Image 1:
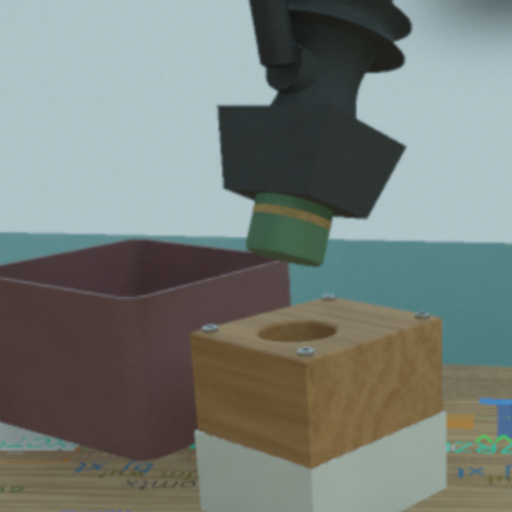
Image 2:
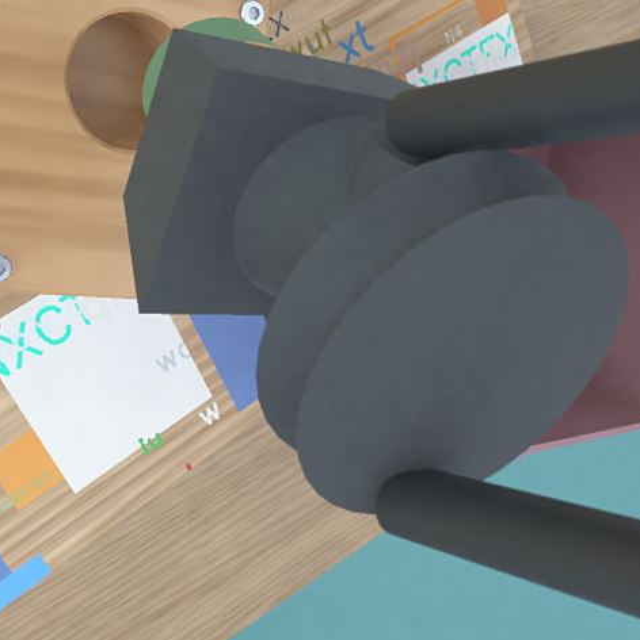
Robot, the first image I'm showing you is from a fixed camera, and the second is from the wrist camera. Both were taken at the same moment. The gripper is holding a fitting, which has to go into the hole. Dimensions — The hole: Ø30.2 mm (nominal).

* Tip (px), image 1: (283,257)
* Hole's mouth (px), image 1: (297,330)
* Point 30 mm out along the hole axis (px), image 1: (292,252)
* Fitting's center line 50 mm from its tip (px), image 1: (311,127)
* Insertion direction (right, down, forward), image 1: [0.01, 0.95, 0.31]
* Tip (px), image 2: (209,84)
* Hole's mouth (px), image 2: (135,82)
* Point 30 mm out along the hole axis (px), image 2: (197,88)
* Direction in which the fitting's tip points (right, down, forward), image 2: [-0.52, -0.58, 0.62]
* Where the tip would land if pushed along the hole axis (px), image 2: (151,78)
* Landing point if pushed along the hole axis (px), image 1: (287,329)
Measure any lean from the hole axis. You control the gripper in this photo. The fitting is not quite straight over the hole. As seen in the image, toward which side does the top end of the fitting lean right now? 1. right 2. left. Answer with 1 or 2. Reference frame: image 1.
1
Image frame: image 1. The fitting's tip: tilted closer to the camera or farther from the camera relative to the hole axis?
Closer
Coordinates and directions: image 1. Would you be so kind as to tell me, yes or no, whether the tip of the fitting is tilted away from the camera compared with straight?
No
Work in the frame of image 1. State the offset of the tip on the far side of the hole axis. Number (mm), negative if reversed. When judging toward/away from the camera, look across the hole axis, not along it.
+1.7
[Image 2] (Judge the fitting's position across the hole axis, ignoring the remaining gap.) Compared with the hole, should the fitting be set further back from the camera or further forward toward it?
Further forward
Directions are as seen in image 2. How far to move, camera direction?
3.7 mm toward the camera.
